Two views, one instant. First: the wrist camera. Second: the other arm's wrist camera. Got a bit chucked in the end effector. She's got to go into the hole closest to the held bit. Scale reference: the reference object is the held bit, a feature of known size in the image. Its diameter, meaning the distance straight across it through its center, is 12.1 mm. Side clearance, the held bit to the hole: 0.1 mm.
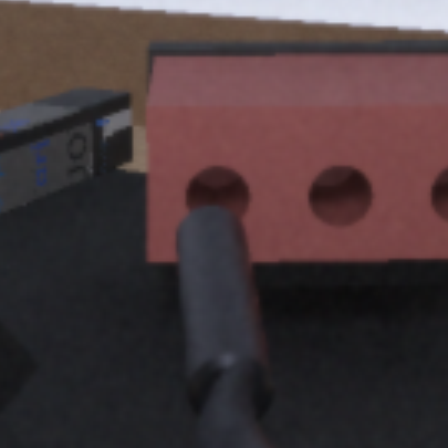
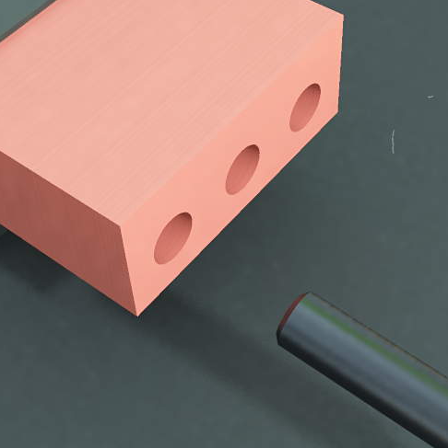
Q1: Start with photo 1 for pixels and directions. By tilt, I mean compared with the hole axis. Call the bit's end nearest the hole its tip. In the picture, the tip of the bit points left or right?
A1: left

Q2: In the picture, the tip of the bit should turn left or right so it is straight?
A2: right

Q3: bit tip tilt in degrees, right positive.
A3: -2

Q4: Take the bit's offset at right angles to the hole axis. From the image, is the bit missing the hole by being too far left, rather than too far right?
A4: Yes

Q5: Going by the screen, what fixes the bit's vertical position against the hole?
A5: Bring it lower

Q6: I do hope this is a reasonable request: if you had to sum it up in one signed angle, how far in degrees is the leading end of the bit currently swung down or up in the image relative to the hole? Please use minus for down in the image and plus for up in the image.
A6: +7°

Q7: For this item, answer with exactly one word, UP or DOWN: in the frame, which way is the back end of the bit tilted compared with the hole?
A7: DOWN

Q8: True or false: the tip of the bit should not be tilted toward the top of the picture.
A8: True
